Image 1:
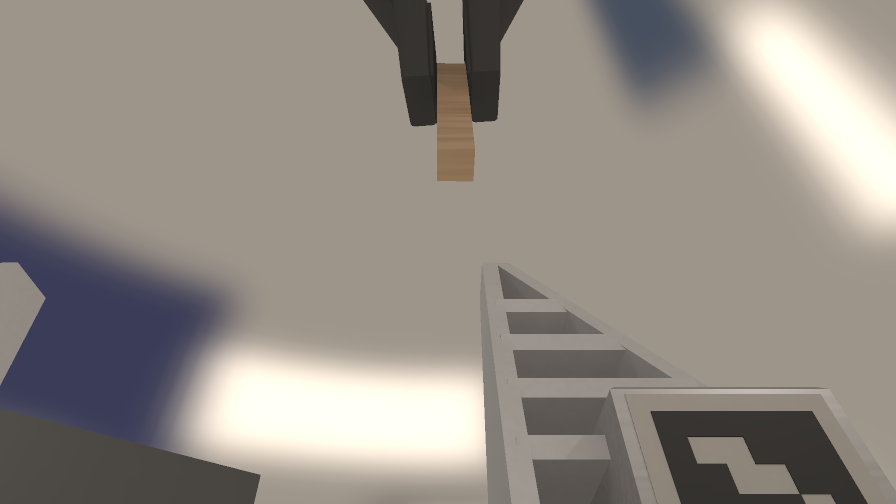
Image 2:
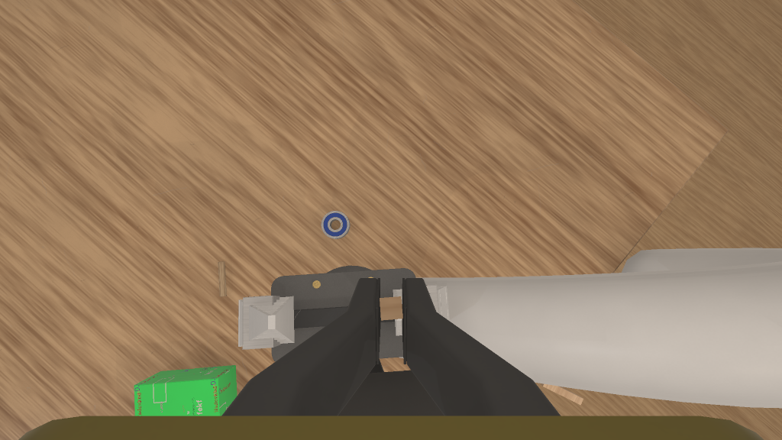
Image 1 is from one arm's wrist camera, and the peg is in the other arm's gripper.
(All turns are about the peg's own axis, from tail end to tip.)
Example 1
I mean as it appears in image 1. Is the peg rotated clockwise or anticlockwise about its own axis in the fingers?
clockwise
